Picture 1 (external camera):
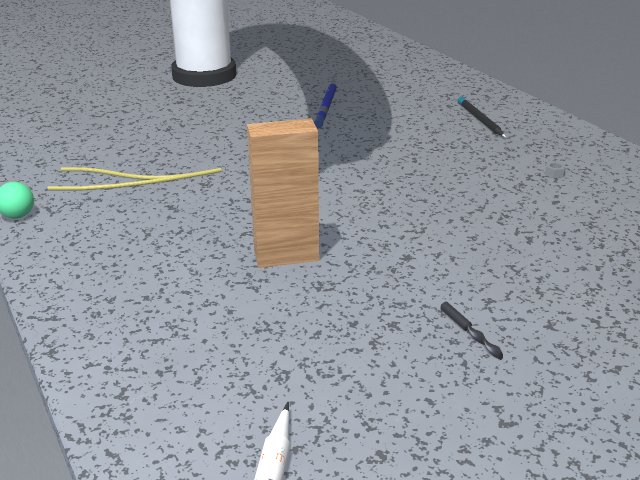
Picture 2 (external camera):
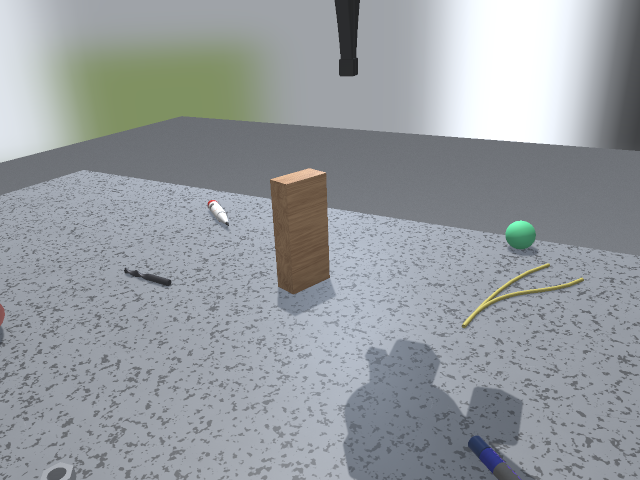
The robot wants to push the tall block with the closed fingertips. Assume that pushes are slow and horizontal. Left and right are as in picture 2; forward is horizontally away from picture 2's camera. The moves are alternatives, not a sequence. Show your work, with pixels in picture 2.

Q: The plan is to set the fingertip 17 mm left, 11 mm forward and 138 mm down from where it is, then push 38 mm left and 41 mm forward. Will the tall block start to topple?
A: Center of mass: (301, 231)
Path: (334, 215) to (298, 203)
The push is 96 mm up, and the edge of the base is 14 mm past the center of mass.
Tipping takes table friction over about 0.1, and most tables have more.
Answer: Yes.

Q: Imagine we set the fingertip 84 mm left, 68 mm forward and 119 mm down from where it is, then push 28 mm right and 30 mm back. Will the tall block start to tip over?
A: Center of mass: (301, 231)
Path: (271, 183) to (295, 190)
The push is 115 mm up, and the edge of the base is 15 mm past the center of mass.
Tipping takes table friction over about 0.1, and most tables have more.
Answer: Yes

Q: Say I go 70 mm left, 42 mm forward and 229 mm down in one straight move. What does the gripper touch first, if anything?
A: Path of the gripper's tip: (348, 75) to (289, 282)
Height above the table: 234 mm to 5 mm
After 157 mm, a finger hits the tall block at (304, 178).
Answer: The tall block
